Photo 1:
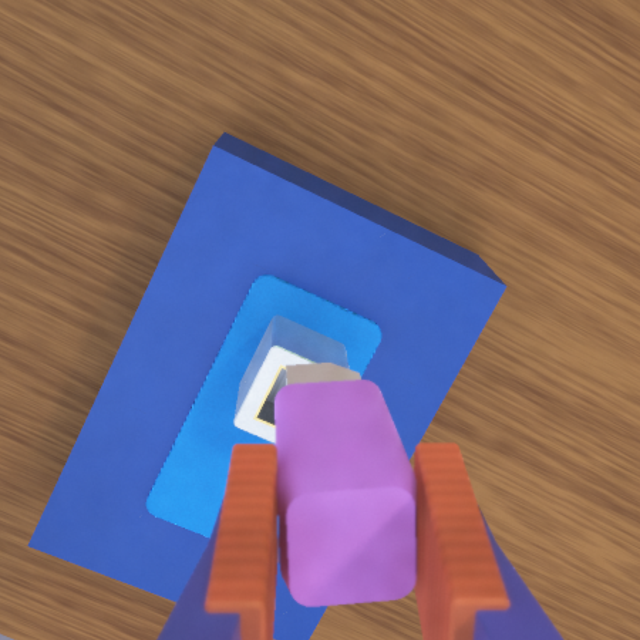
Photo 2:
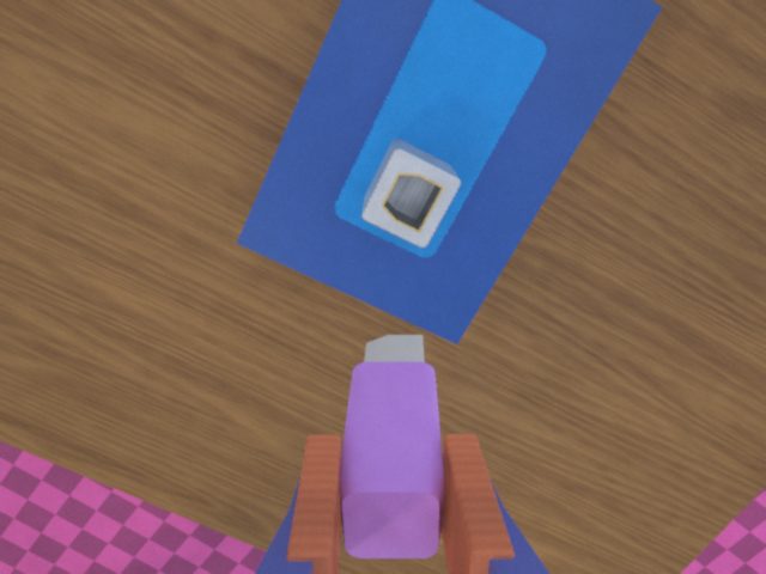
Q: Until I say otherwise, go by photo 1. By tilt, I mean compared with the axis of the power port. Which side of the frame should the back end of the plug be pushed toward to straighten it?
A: Left
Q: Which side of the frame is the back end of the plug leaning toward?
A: Right
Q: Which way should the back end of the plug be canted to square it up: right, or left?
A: It should be canted left.
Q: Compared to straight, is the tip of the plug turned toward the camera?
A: No
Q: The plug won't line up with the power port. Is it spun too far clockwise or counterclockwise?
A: It's spun 28° too far counterclockwise.
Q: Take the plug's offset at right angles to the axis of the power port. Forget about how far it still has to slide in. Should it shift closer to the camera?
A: No
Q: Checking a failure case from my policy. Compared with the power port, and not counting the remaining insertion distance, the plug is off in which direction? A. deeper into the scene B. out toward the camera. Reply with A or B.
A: B
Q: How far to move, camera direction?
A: 30 mm away from the camera.
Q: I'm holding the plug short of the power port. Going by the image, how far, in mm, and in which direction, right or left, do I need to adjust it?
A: 8 mm, left
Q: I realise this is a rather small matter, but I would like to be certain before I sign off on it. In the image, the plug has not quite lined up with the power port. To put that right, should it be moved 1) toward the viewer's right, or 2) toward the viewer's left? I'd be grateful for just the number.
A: 2
